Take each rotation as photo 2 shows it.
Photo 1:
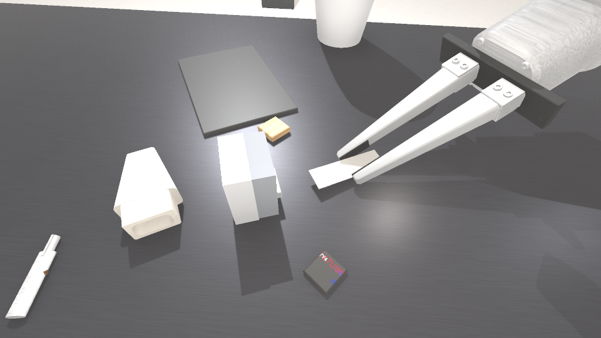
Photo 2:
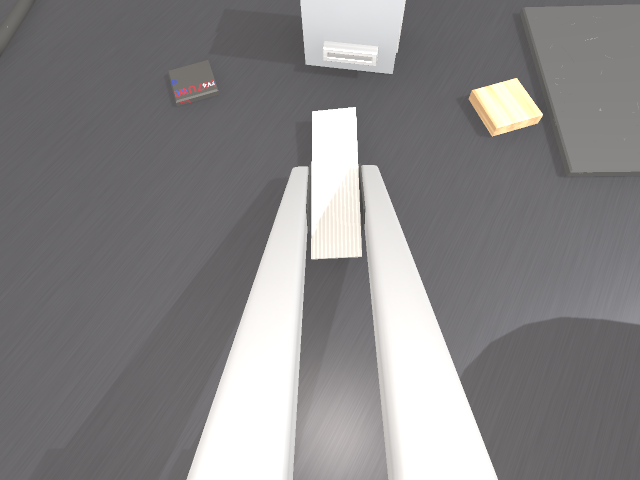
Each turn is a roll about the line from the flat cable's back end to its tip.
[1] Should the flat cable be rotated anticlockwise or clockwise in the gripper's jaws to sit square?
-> clockwise
